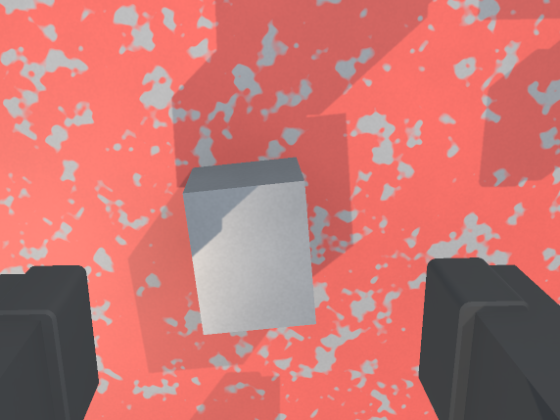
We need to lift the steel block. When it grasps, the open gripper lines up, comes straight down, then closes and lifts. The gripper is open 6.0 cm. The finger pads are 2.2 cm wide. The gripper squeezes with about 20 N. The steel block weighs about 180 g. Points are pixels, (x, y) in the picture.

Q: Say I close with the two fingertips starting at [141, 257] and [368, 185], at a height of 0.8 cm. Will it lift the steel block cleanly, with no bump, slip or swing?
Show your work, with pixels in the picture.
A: Way in: clear.
The fingers overlap it by 1.5 cm from their tips.
Width at the pads: 3.1 cm
Once gripped, the pads press on it head-on.
Weight: about 180 g
Center of mass: [251, 242], 0.4 cm horizontally from the middle of where it's gripped
The pads can hold that.
Answer: Yes.
